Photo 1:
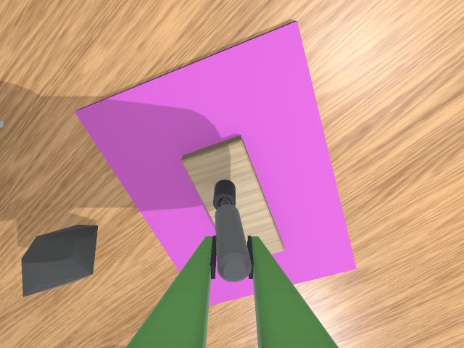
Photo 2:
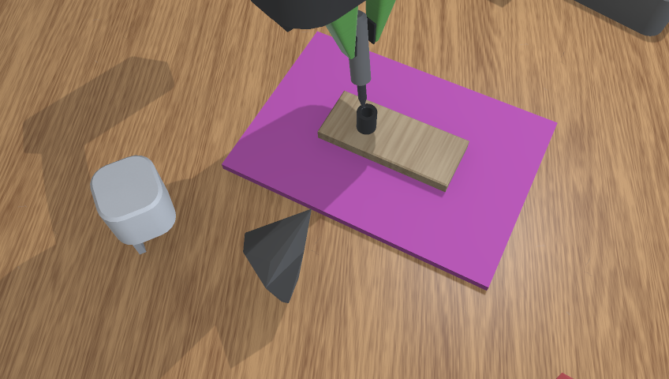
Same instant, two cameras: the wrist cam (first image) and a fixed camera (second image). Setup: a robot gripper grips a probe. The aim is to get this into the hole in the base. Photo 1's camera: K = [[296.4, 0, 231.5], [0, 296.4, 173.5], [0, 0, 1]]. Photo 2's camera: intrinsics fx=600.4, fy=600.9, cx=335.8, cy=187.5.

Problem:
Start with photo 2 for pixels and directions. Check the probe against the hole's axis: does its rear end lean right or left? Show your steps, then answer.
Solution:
Tip at (363, 108)
50 mm back along its center line: (357, 38)
If it were straight, that would be at (365, 51)
The difference has a component of 8.7 px left
At about 1.84 px/mm, that's 8.7 / 1.84 = 4.7 mm
Its rear end leans asin(4.7 / 50) = 5° that way, so its tip points right
Answer: left
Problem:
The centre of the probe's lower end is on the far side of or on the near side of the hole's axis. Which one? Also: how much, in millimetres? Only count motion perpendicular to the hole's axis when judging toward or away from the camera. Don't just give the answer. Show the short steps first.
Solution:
Photo 2: tip at (363, 108), hole at (367, 111)
Photo 1: tip at (224, 198), hole at (224, 203)
Let g be the gap along the axis, d the offset away from photo 2's camera, and s the offset to the right in photo 2
s ≈ -2.4 mm
In photo 2 it looks 2.2 mm out along the axis: 0.6 g + 0.8 d = 2.2
In photo 1 it looks -2.8 mm out along the axis: 0.58 g - 0.6 d + 0.55 s = -2.8
Solving: g = 0.2 mm, d = 2.6 mm
Answer: far side, 2.6 mm
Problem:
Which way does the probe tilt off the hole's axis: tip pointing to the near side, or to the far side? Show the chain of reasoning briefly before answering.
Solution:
Tip at (363, 108)
50 mm back along its center line: (357, 38)
If it were straight, that would be at (365, 51)
The difference has a component of 14.0 px to the far side
At about 1.39 px/mm, that's 14.0 / 1.39 = 10.1 mm
Its rear end leans asin(10.1 / 50) = 12° that way, so its tip points to the near side
Answer: near side
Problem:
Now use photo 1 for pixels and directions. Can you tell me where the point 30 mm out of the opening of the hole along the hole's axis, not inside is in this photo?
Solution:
(222, 240)
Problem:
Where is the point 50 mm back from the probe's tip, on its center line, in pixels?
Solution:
(231, 246)
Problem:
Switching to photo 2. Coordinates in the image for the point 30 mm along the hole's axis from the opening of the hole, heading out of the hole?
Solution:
(368, 79)
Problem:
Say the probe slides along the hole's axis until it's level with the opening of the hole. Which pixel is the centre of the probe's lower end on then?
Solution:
(363, 108)
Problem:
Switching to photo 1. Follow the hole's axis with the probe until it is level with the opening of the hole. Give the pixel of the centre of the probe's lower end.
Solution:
(224, 197)
